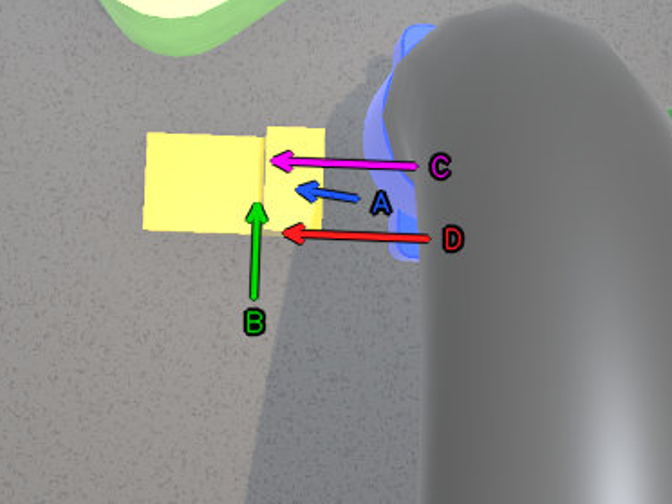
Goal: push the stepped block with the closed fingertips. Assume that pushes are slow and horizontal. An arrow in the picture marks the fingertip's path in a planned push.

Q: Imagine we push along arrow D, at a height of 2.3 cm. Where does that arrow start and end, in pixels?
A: From (426, 238) to (286, 233)

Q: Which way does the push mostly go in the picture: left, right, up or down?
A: left

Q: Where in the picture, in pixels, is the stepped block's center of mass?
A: (259, 184)

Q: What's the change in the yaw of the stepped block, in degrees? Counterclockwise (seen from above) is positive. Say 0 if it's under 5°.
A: -16
